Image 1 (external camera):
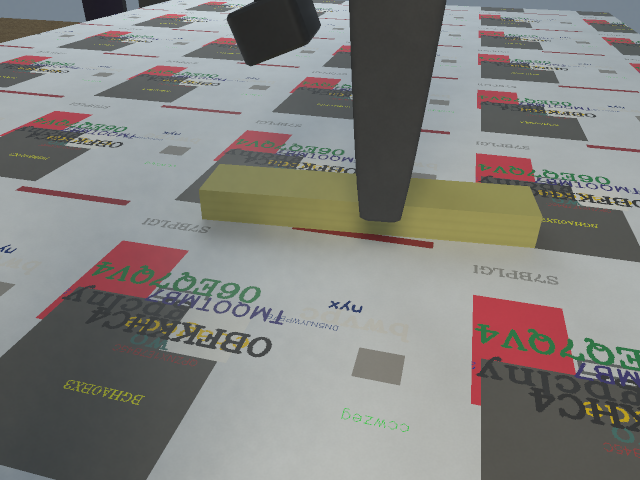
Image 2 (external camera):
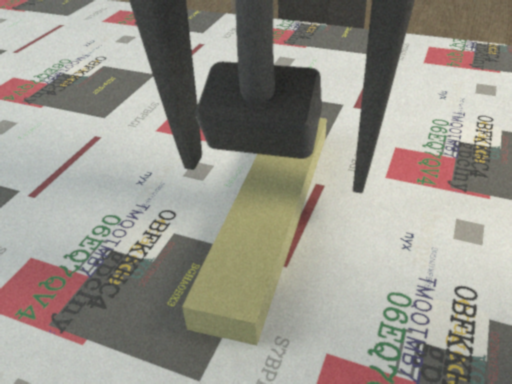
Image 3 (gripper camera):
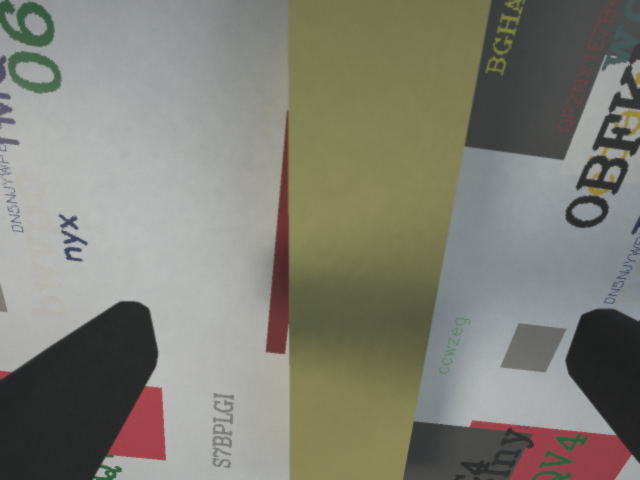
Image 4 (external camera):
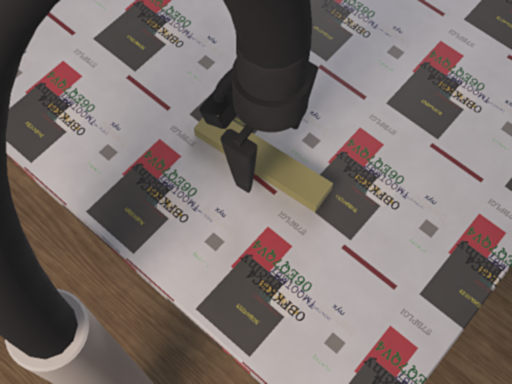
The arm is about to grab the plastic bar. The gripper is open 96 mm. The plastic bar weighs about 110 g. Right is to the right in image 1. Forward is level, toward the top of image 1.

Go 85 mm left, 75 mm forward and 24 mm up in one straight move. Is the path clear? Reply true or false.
true
